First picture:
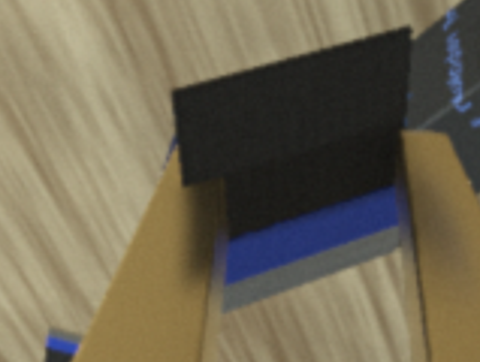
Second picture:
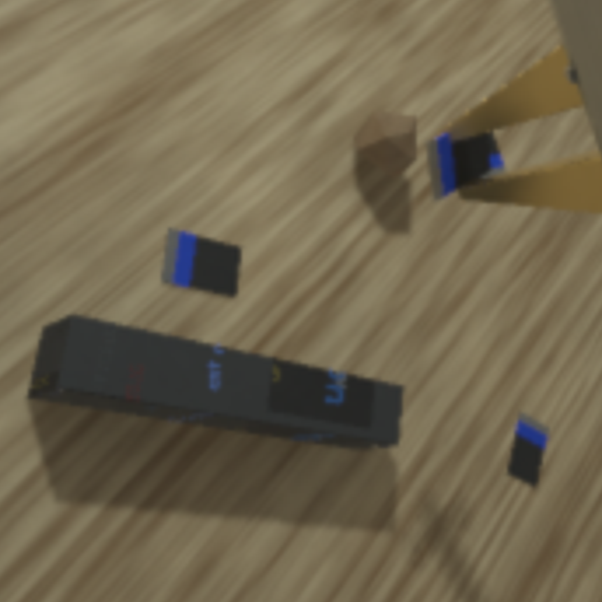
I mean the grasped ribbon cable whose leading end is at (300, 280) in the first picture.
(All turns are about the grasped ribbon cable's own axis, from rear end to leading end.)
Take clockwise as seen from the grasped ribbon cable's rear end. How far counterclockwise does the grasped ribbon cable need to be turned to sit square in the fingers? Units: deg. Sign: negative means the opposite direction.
-19
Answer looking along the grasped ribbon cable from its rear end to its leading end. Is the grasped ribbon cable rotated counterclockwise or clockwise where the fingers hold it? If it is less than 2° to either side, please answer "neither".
counterclockwise
